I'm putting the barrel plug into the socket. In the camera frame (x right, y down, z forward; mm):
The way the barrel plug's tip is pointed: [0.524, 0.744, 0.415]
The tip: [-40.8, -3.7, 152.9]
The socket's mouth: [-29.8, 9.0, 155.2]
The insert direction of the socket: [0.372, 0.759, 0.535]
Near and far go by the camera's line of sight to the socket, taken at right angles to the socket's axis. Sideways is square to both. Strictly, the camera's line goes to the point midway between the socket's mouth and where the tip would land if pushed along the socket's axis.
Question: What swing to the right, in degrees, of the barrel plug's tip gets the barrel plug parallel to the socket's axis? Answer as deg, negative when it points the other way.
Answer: -6

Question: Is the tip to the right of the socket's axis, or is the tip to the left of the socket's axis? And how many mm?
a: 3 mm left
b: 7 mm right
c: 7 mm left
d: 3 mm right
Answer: a

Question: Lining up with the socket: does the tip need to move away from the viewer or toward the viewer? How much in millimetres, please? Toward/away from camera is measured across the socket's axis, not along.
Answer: 8 mm toward

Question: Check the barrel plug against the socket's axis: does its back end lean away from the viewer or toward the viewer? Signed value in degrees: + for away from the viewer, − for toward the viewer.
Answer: 9
